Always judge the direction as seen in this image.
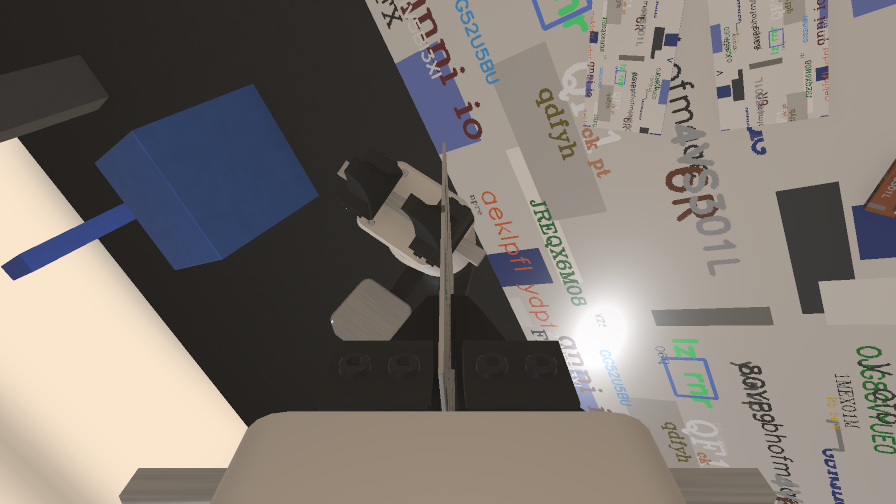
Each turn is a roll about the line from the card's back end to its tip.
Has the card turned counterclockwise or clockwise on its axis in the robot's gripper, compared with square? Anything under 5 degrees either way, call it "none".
none
